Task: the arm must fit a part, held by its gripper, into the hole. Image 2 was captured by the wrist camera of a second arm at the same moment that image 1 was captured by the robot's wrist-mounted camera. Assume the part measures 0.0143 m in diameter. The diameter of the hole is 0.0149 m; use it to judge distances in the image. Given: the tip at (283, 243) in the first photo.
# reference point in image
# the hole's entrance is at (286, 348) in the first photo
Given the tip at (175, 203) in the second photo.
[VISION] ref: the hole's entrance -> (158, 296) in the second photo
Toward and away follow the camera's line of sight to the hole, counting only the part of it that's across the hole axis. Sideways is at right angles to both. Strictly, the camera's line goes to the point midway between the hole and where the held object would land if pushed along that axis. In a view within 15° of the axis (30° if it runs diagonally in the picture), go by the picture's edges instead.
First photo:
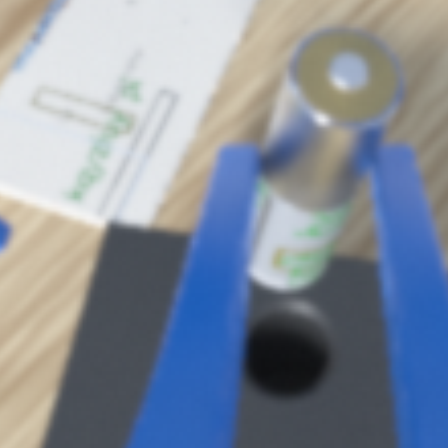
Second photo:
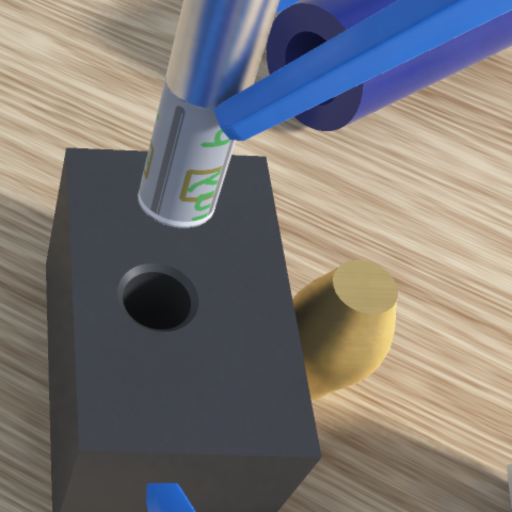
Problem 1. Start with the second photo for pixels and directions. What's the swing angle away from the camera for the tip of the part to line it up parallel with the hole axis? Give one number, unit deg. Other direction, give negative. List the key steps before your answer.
If it were straight, the part would be seen about 41° from end-on
It's seen about 51° from end-on
Its tail end leans 51 - 41 = 10° away from the camera, so its tip points toward the camera
Final answer: 10
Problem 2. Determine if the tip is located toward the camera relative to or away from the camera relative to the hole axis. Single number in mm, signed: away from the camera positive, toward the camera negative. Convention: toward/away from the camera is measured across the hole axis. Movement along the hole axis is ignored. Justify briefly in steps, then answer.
The second photo: tip at (175, 203), hole at (158, 296)
The first photo: tip at (283, 243), hole at (286, 348)
Let g be the gap along the axis, d the offset away from the second photo's camera, and s the offset to the right in the second photo
s ≈ -2.8 mm
In the second photo it looks 17.5 mm out along the axis: 0.58 g + 0.82 d + 0.01 s = 17.5
In the first photo it looks 15.2 mm out along the axis: 0.38 g - 0.5 d - 0.78 s = 15.2
Solving: g = 32.3 mm, d = -1.5 mm
Final answer: -1.5
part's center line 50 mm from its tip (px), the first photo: (347, 74)
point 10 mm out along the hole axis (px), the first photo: (285, 324)
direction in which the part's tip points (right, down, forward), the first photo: [-0.18, 0.61, 0.77]
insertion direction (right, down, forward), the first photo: [-0.01, 0.65, 0.76]
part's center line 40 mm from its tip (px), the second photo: (228, 10)
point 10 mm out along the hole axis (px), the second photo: (167, 270)
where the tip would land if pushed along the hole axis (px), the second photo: (143, 298)
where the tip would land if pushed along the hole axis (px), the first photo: (287, 330)
